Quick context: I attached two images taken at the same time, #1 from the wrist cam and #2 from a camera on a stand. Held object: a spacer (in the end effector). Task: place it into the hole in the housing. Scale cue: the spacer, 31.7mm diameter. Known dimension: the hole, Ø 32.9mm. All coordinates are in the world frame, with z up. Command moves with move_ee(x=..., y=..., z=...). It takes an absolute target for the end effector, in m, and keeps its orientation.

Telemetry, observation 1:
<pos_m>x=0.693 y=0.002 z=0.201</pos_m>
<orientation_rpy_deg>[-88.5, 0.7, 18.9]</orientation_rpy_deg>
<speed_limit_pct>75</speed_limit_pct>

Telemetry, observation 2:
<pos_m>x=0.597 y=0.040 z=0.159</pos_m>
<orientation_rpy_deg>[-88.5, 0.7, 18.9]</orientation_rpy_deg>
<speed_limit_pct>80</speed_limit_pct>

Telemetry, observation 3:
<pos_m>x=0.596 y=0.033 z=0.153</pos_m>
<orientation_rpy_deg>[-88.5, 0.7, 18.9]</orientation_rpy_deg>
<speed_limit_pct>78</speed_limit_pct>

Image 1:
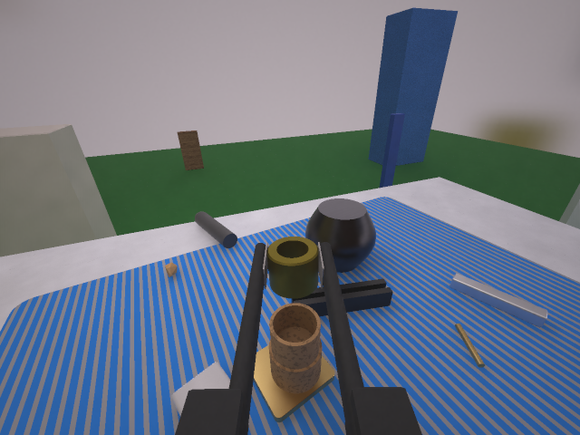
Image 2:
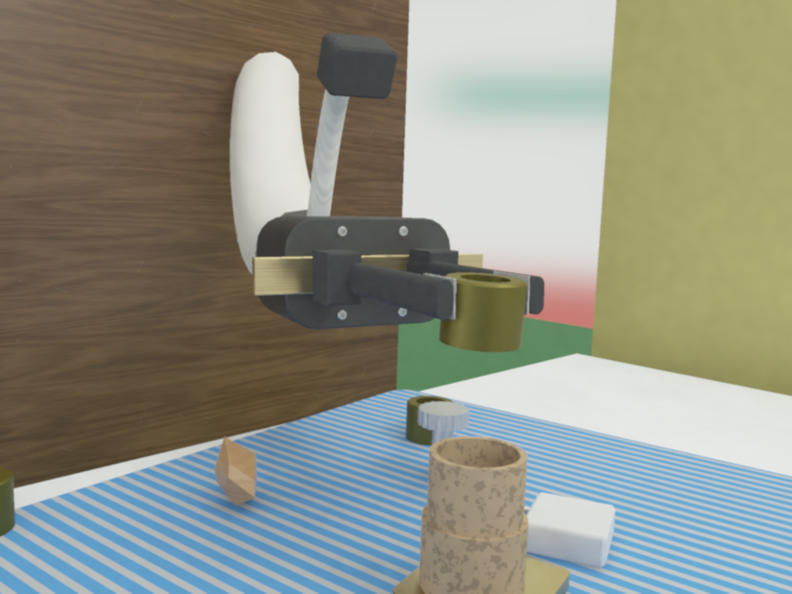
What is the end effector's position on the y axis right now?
0.033 m

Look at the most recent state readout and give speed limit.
78%

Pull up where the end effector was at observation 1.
x=0.693 y=0.002 z=0.201

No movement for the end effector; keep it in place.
move_ee(x=0.596, y=0.033, z=0.153)
